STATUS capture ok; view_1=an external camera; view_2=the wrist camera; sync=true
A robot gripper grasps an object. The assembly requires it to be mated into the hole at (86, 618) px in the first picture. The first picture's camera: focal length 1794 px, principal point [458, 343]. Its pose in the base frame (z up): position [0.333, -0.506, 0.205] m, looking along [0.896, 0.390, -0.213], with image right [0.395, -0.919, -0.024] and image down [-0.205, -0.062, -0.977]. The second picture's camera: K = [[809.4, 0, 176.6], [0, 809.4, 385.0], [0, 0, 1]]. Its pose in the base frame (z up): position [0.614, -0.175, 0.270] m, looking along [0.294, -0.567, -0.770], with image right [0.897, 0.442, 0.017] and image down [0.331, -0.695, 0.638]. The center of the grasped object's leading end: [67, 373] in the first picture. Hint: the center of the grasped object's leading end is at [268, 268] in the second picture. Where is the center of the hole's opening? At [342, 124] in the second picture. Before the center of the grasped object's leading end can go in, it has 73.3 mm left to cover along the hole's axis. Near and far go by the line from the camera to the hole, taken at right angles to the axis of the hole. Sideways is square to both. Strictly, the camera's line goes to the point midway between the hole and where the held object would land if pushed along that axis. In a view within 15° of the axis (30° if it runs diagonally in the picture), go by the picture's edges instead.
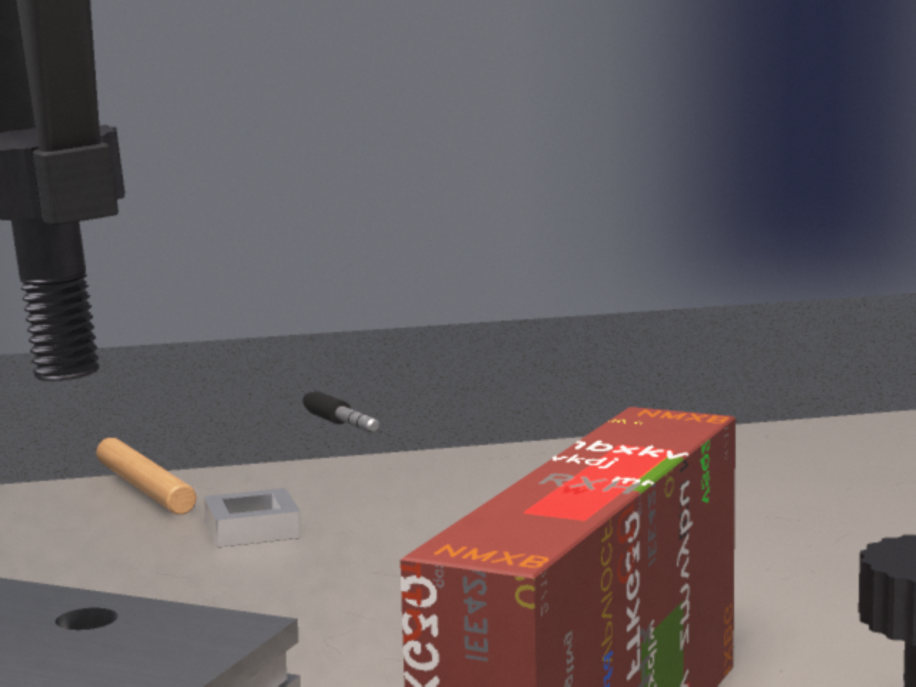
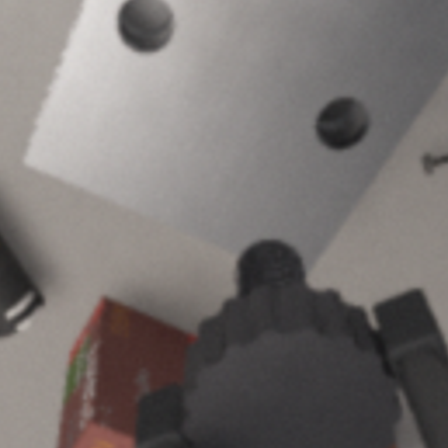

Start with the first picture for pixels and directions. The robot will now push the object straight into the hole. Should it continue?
No. Swing the object's tail end 3.9° to the right, pivoting on its tip. Shift the object 30 mm away from the viewer. Then push it straight in.
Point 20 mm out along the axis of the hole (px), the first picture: [81, 546]
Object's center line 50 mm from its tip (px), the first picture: [37, 166]
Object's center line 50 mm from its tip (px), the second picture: [288, 398]
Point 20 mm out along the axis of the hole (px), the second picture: [355, 152]
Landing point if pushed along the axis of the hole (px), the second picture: [243, 140]
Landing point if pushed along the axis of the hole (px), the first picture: [88, 660]
